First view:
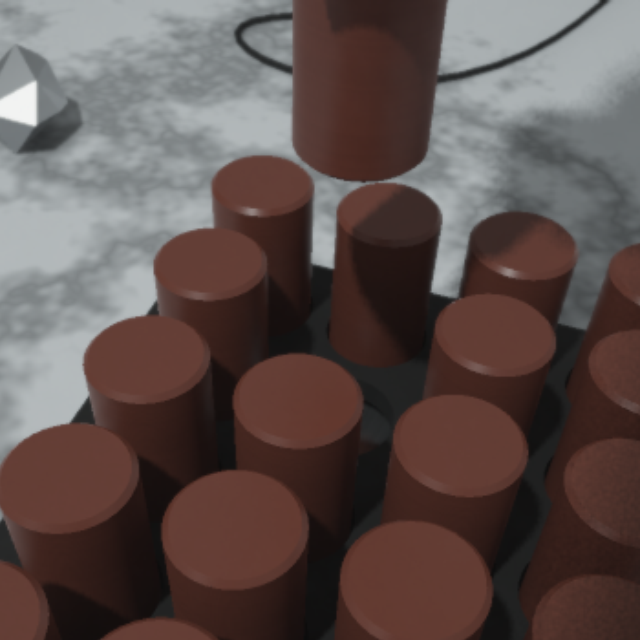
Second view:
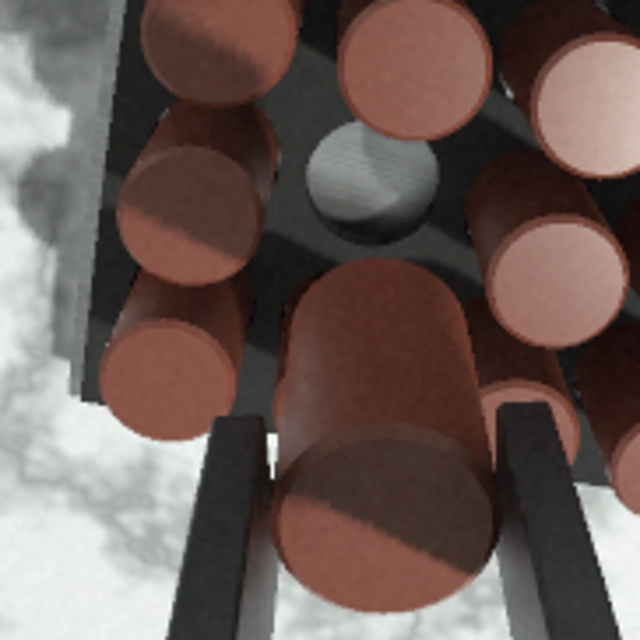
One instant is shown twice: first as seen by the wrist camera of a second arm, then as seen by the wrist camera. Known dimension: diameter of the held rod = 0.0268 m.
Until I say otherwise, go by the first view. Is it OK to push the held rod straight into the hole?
Yes. It's lined up and straight, so slide it straight in.
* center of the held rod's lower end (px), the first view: [359, 147]
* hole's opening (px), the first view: [339, 415]
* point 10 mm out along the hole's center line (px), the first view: [341, 388]
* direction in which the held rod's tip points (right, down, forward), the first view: [-0.03, 0.65, 0.76]
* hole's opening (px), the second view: [373, 183]
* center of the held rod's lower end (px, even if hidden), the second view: [378, 336]
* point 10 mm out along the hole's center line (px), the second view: [373, 198]
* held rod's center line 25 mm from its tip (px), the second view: [381, 416]
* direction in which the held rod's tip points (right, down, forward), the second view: [0.02, -0.47, 0.88]
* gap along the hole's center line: 77.7 mm
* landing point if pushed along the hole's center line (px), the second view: [371, 184]
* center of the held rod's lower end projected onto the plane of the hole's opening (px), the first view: [339, 413]
